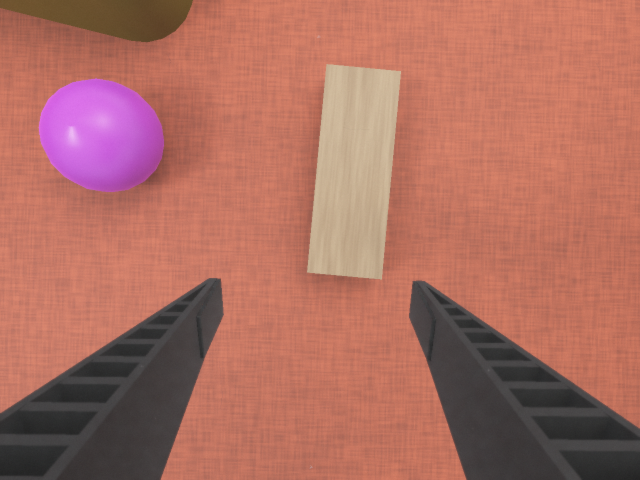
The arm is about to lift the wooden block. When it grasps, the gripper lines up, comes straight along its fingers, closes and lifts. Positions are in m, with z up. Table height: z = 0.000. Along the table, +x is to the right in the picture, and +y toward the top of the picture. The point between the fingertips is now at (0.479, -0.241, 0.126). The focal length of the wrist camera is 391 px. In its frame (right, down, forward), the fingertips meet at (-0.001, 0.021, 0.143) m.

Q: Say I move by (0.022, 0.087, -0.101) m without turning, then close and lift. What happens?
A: It's held firmly, and lifts cleanly.
